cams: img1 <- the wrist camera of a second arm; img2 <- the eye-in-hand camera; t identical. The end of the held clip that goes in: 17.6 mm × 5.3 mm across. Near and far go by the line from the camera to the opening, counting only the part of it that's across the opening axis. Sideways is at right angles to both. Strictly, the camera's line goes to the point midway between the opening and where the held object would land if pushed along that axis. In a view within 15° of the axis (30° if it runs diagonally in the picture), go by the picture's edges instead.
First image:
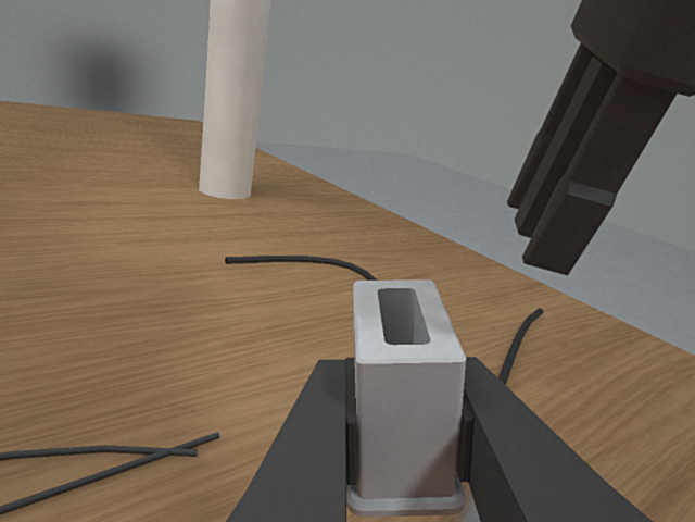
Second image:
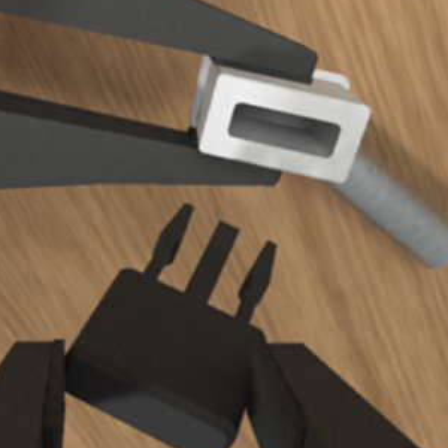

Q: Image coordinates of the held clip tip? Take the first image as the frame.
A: (534, 234)
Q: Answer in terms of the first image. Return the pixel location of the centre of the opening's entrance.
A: (401, 313)
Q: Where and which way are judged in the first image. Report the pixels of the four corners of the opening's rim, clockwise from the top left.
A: (376, 288), (414, 288), (432, 344), (384, 345)
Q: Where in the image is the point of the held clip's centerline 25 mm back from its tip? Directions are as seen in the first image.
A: (646, 20)
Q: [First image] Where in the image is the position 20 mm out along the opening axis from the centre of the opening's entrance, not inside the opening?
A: (405, 176)
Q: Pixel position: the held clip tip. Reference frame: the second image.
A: (224, 235)
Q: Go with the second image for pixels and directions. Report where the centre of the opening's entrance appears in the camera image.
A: (283, 130)
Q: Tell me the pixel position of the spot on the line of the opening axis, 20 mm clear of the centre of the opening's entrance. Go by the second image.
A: (303, 163)
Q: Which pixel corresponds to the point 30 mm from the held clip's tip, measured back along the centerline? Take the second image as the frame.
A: (167, 357)
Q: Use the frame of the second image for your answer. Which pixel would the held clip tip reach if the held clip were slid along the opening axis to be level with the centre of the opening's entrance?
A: (219, 206)
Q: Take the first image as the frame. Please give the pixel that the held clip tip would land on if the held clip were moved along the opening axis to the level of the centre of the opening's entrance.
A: (522, 334)
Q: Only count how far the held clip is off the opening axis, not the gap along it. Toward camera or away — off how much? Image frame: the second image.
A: 9.1 mm away from the camera.
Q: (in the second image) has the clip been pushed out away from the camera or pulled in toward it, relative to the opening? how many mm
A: pushed out away from the camera, 9.1 mm
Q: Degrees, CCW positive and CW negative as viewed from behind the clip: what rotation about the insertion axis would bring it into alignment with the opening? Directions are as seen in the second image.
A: 7°
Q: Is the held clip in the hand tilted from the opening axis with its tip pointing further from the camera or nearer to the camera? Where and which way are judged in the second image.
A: nearer
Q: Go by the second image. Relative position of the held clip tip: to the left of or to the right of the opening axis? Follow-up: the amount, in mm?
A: left, 14.4 mm
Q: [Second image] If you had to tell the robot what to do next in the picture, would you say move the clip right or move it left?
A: I'd say move it right.
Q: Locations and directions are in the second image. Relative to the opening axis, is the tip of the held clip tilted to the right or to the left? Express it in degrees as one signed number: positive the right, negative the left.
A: +20
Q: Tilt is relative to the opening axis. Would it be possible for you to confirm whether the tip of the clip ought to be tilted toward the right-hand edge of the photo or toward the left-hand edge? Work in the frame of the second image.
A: It ought to be tilted toward the left-hand edge.
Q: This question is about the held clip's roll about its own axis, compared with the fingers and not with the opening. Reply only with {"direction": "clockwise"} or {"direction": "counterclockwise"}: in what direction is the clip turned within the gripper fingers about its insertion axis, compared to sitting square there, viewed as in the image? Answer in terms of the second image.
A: {"direction": "clockwise"}
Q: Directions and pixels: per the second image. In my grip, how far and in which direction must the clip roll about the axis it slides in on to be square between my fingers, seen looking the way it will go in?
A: 15° counterclockwise
